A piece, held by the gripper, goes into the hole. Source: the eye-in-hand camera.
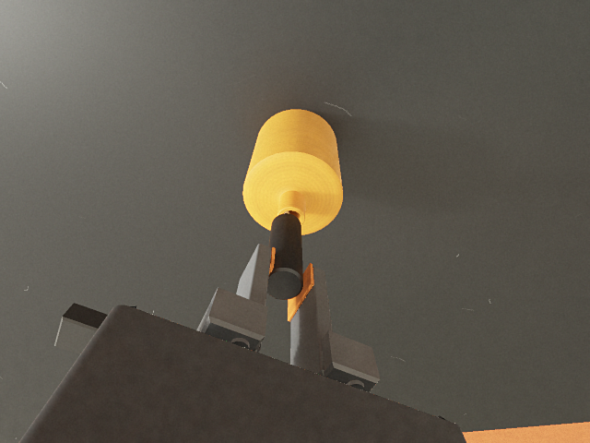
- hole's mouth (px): (291, 218)
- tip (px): (287, 212)
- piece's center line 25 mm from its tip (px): (286, 233)
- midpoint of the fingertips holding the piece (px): (282, 274)
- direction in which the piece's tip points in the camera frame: [0.00, -0.44, 0.90]
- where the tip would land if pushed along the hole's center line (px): (287, 211)

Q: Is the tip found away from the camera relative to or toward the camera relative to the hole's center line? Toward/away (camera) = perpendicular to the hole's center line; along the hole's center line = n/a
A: toward

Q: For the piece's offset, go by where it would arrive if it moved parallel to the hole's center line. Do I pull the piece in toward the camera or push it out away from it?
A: Push it out away from the camera, 5.3 mm.

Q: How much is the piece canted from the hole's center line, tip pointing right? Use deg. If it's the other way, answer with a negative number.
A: -1

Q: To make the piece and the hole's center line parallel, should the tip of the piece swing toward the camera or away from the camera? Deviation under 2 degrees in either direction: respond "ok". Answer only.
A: toward

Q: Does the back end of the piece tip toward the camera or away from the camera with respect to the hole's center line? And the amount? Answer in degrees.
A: toward, 11 degrees
